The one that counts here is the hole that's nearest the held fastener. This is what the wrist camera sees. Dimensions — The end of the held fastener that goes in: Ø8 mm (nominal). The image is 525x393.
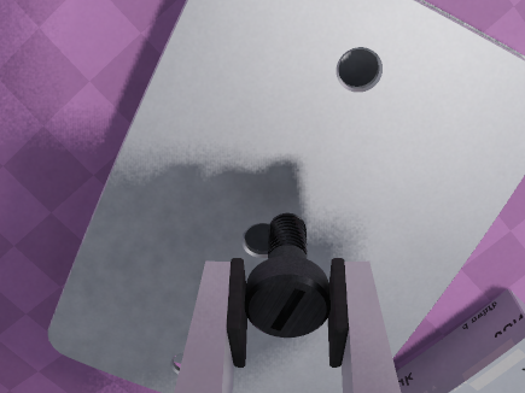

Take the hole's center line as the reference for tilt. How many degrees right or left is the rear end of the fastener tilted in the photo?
3° left.

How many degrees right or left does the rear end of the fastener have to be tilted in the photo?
3° right.

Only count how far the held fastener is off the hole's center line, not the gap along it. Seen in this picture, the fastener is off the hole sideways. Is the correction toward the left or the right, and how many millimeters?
Toward the left, 5.6 mm

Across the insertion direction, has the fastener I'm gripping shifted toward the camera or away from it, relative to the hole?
It has shifted toward the camera.

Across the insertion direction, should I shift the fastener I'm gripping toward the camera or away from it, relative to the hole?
I should shift it away from the camera.

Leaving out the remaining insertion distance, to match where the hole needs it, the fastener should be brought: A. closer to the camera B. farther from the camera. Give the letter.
B
